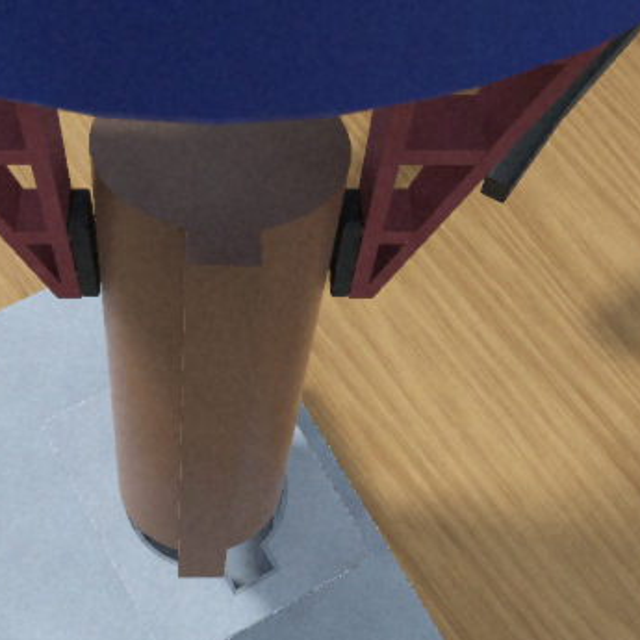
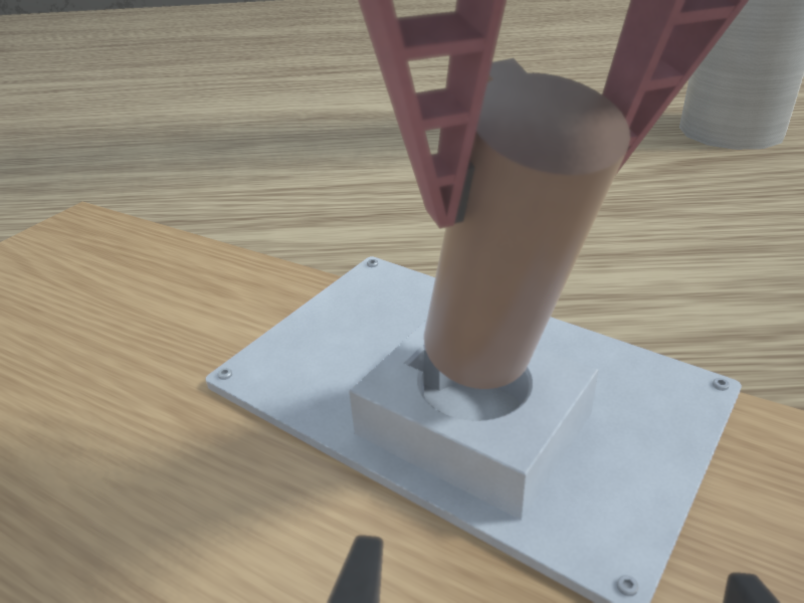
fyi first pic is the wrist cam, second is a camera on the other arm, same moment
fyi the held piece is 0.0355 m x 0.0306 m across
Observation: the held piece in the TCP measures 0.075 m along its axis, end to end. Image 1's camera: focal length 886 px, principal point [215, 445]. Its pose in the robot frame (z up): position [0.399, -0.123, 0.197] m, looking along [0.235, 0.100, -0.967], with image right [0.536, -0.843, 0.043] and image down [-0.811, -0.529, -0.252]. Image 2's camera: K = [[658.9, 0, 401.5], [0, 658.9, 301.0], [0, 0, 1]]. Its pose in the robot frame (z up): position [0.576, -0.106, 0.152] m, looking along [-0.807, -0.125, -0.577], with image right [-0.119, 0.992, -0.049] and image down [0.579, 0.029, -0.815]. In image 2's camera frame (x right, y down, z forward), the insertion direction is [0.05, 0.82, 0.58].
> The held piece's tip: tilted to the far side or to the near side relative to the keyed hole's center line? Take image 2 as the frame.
far side
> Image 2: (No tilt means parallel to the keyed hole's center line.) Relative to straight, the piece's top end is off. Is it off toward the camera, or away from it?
toward
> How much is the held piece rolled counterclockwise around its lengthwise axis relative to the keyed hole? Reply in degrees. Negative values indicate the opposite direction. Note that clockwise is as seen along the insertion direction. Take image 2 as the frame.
-29
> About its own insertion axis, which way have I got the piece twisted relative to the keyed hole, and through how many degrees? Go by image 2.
Clockwise, through 29 degrees.
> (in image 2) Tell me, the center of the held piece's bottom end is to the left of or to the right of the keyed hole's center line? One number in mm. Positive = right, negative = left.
0.7
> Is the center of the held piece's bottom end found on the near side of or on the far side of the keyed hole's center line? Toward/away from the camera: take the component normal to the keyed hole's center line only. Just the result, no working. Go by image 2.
far side
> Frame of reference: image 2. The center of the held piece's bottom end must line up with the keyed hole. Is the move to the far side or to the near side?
near side
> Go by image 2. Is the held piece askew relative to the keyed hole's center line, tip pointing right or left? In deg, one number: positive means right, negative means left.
-10
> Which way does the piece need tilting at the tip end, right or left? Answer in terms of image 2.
Right
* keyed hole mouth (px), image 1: [205, 488]
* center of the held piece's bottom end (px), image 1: [200, 479]
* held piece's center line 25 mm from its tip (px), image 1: [205, 399]
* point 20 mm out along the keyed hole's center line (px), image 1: [209, 465]
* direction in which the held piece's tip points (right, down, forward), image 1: [-0.05, 0.55, 0.83]
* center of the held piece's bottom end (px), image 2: [477, 341]
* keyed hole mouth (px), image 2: [474, 379]
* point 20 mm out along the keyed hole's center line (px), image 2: [475, 324]
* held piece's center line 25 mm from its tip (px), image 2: [496, 285]
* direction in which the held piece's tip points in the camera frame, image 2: [-0.09, 0.60, 0.79]
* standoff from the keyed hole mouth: 12.9 mm
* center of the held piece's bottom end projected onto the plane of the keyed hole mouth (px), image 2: [477, 375]
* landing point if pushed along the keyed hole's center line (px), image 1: [198, 492]
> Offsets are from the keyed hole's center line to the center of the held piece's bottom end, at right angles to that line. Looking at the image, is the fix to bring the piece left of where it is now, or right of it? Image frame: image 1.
The fix is to bring it right.
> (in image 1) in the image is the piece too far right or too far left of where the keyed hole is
too far left
